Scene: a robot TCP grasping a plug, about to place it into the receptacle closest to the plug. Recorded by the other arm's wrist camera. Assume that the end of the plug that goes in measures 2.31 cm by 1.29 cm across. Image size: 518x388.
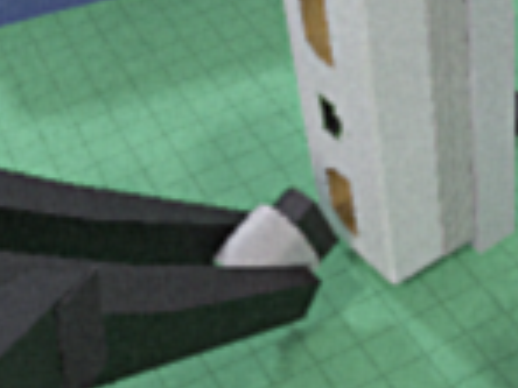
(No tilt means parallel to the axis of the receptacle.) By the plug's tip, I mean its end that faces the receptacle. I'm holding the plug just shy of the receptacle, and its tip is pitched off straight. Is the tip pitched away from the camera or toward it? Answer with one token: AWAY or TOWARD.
TOWARD
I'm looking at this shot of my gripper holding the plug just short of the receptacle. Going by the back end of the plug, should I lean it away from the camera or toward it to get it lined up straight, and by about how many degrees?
Toward the camera, 7°
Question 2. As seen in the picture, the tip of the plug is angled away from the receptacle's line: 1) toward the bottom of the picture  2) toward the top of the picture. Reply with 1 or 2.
2
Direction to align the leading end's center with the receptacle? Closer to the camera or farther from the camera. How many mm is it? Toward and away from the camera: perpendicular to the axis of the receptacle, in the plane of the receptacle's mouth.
Hard to tell from this view: somewhere between 5.0 mm closer and 7.0 mm farther. I'd look again from closer, or from another side.
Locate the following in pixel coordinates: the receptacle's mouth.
(341, 199)
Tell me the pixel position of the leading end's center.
(312, 210)
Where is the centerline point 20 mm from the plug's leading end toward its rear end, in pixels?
(268, 262)
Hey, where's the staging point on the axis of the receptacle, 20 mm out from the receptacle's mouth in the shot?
(285, 232)
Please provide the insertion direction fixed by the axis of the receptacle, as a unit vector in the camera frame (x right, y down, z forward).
[0.78, -0.47, 0.42]
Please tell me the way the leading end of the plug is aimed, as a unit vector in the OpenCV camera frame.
[0.61, -0.74, 0.28]
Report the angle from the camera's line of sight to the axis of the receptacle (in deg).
69°
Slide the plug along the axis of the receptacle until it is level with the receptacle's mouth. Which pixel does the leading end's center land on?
(340, 194)
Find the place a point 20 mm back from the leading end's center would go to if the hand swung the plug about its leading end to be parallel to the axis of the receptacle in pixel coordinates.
(255, 244)
